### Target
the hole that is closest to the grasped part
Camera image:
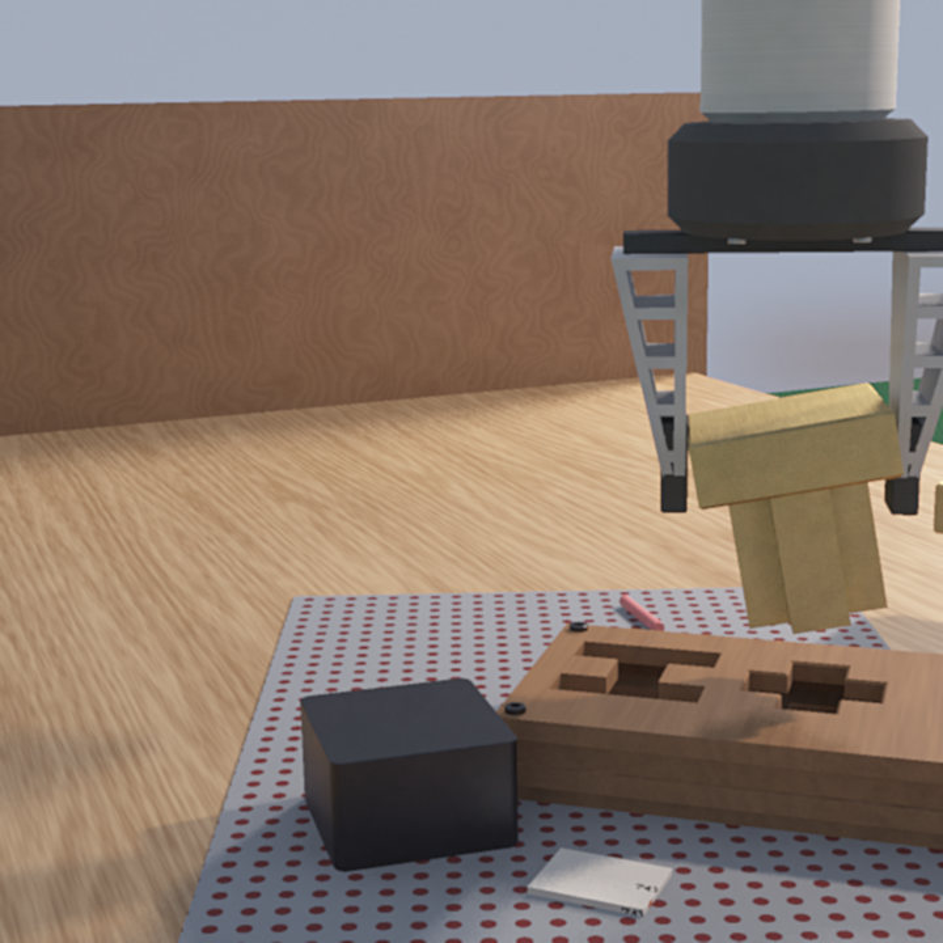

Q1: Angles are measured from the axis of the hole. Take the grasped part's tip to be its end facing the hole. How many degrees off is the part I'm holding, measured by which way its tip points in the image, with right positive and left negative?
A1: 11°
